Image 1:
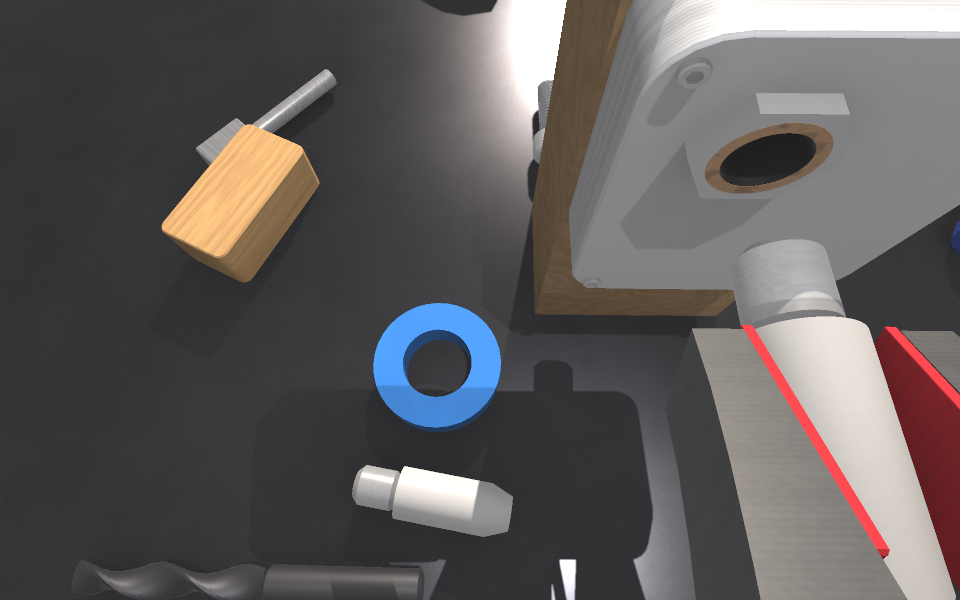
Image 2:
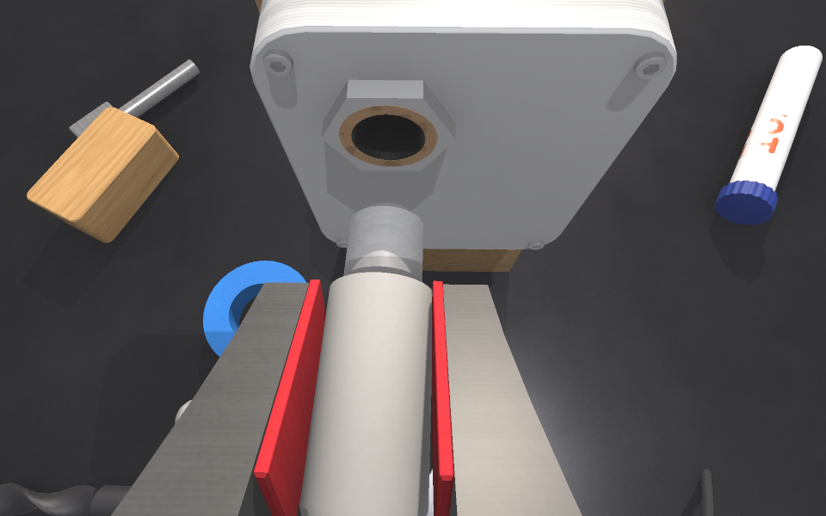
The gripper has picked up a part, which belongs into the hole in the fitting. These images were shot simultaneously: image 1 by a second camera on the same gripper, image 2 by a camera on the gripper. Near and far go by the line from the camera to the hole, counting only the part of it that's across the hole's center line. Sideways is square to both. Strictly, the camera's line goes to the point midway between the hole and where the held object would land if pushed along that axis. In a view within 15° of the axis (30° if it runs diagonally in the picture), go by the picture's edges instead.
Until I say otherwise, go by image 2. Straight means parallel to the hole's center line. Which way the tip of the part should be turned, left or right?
It should be turned to the left.

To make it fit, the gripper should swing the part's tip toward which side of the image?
Left

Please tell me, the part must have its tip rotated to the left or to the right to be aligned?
To the left.

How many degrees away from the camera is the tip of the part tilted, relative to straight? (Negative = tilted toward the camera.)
5.3°

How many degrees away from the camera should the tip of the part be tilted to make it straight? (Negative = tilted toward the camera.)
-5.3°

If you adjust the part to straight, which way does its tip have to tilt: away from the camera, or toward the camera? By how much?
Toward the camera, 5.3 degrees

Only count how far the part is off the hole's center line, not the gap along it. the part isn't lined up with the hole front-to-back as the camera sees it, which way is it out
back, away from the camera

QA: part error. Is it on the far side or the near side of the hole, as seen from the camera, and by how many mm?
Far side, 3.2 mm
